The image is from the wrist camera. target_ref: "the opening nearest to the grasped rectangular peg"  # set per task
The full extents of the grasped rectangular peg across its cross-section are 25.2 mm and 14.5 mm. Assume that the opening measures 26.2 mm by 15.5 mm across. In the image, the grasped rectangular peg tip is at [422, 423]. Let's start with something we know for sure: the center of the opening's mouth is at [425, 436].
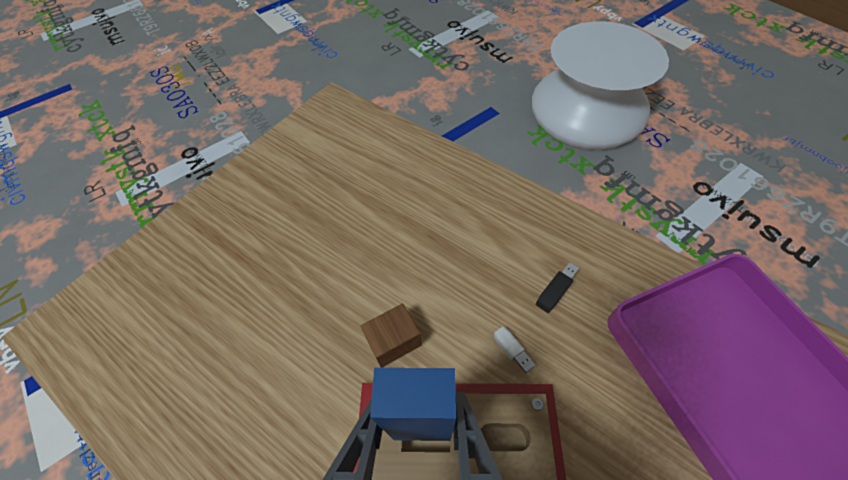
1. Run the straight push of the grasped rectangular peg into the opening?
Yes. It's lined up and straight, so slide it straight in.
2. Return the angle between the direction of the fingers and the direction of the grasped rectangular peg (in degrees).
47°
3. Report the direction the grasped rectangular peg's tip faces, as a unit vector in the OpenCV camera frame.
[0.03, 0.51, 0.86]
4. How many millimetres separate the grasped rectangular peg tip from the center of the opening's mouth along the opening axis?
Unclear when looking along the axis: about 25 to 50 mm. A look from the side would settle it.
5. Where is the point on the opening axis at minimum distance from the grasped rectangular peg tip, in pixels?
[422, 423]
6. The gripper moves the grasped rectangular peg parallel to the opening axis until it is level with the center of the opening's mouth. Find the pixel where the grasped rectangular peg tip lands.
[425, 435]
